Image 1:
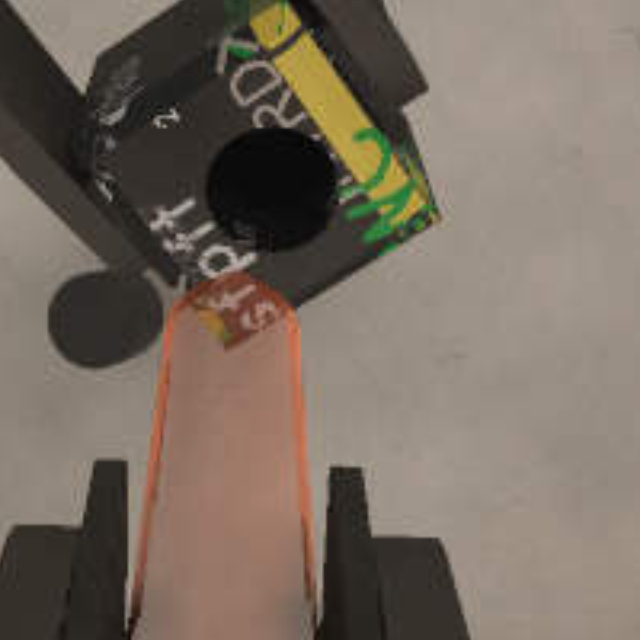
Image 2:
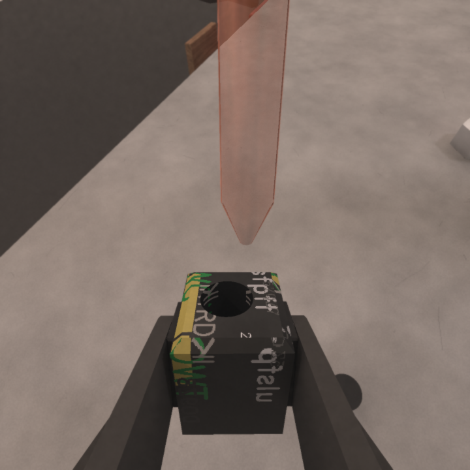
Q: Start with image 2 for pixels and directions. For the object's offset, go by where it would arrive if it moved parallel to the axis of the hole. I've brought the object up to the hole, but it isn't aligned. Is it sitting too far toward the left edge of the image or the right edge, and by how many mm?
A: The right edge, 4.3 mm
